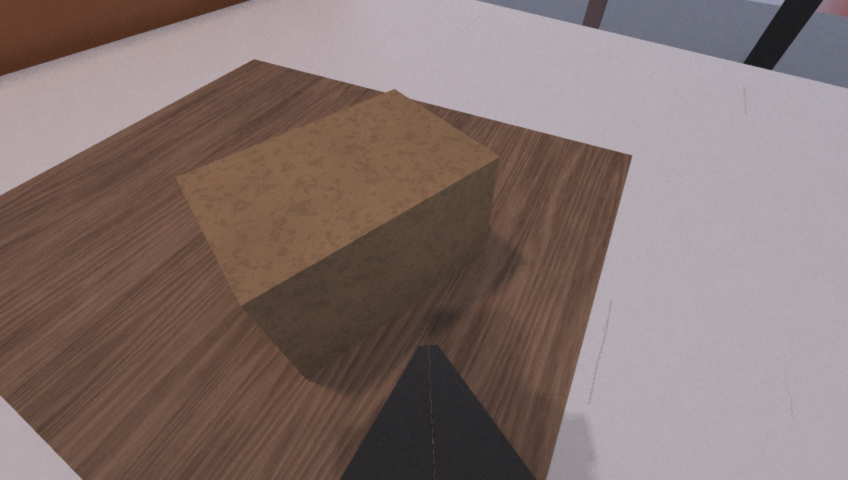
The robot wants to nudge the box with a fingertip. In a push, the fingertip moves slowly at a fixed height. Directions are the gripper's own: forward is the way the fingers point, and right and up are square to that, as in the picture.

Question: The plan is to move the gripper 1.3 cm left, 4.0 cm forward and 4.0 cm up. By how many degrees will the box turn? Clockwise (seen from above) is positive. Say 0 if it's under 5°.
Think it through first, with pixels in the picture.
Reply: The push goes from (428, 355) to (394, 236).
In the picture, it goes mostly up.
The center of mass is at (354, 221). Projected to the push's height, it's at (352, 215).
The push's line passes right of the center of mass.
Pushing up, right of the center of mass, turns it counterclockwise.
Answer: -10
